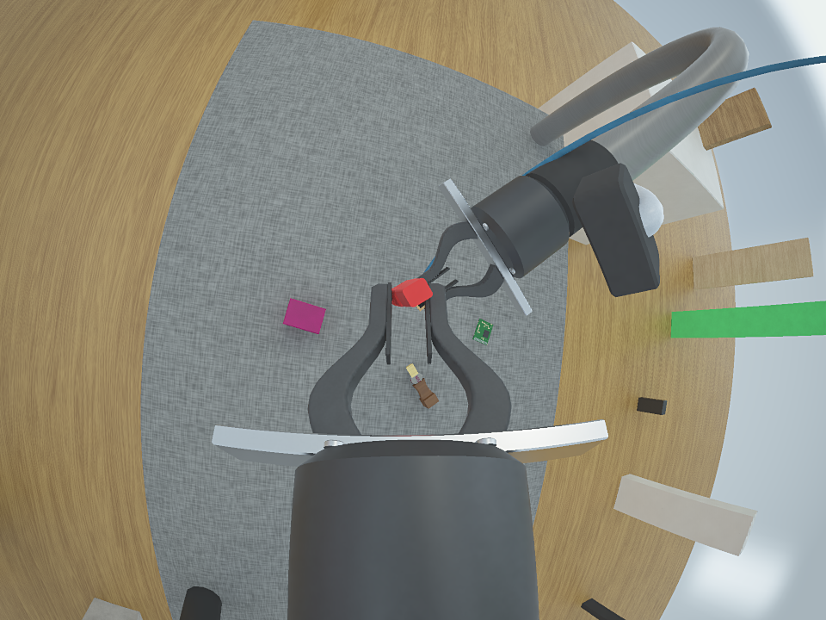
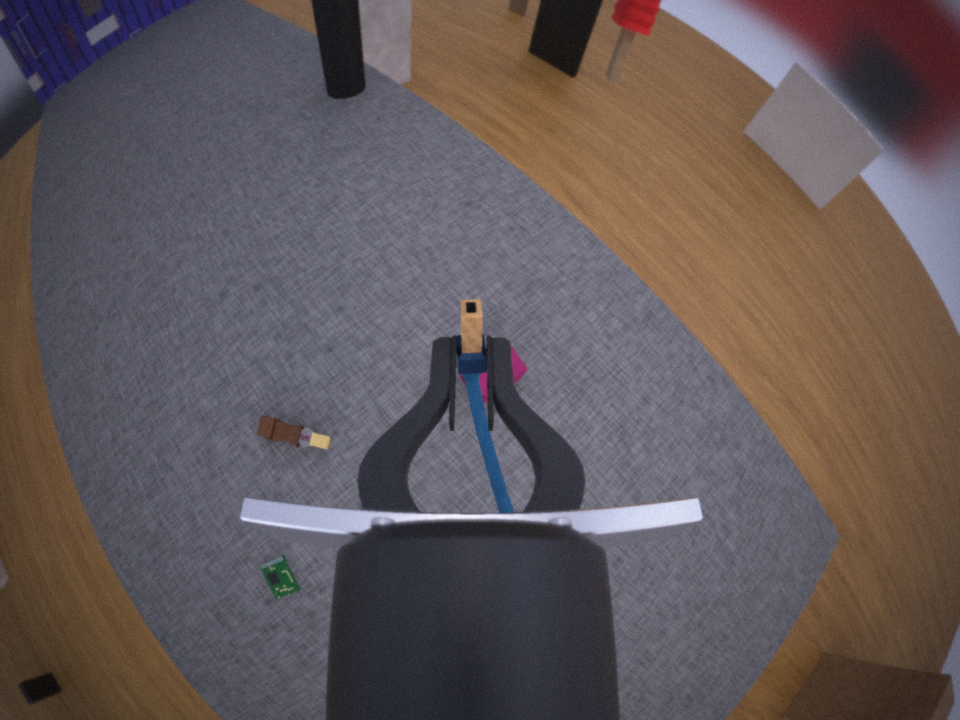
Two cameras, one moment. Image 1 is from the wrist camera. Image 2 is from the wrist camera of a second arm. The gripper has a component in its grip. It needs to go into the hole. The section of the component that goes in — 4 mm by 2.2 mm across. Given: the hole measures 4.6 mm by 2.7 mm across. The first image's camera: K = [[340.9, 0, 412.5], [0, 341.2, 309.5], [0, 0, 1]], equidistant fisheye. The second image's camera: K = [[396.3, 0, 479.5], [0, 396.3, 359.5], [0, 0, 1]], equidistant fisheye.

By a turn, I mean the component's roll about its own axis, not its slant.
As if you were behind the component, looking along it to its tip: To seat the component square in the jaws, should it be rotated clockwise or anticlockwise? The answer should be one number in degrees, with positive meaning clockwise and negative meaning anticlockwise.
30
